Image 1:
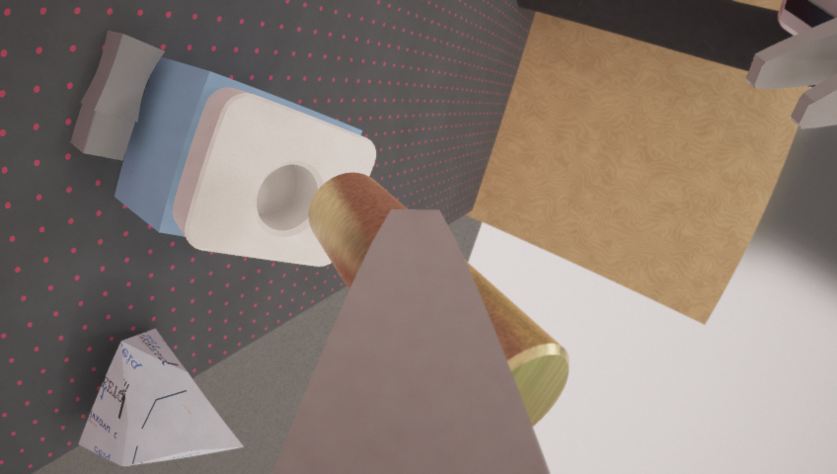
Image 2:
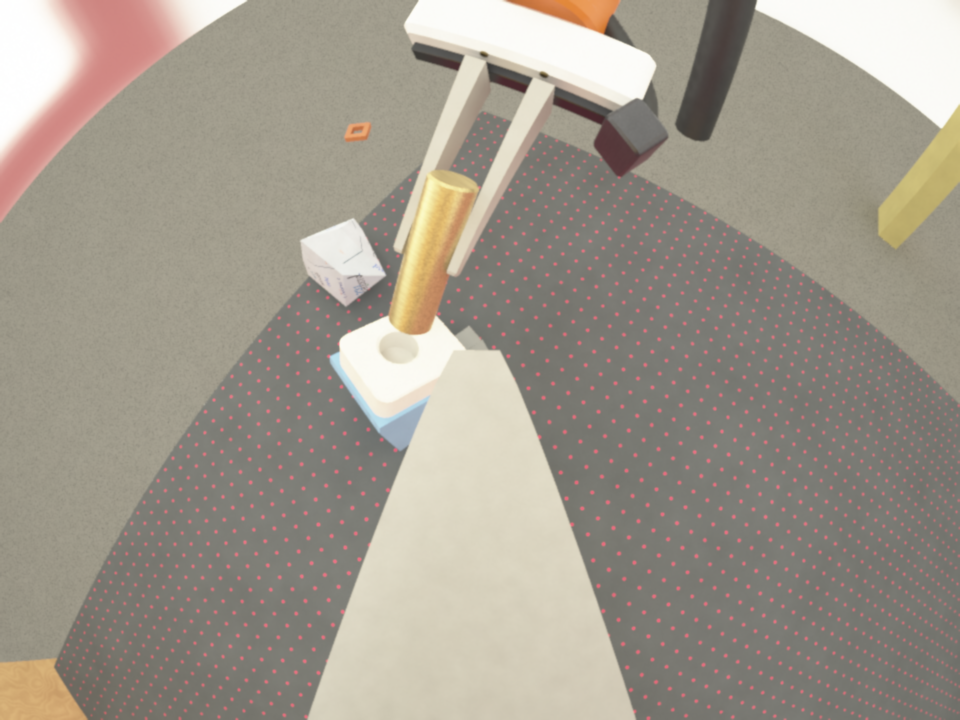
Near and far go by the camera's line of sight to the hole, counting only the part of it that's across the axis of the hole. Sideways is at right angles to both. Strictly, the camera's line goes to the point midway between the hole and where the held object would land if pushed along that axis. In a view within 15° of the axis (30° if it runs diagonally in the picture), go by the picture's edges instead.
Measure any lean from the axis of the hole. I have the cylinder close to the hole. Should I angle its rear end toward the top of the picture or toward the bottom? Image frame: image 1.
Top
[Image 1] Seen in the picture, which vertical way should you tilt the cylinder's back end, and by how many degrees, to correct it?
Up, 10°
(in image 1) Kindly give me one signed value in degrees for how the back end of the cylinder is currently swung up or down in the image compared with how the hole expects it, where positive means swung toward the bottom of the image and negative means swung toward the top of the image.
+10°
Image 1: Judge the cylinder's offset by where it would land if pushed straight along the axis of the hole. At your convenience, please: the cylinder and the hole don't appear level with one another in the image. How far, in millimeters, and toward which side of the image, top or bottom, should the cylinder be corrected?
Toward the bottom, 7.9 mm
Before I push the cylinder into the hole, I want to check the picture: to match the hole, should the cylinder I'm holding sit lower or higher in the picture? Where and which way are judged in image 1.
lower
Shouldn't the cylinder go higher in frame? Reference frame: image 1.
No
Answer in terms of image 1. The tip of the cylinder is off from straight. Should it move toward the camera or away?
toward
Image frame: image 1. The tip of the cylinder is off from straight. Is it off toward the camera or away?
away
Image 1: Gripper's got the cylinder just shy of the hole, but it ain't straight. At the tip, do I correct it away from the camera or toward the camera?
Toward
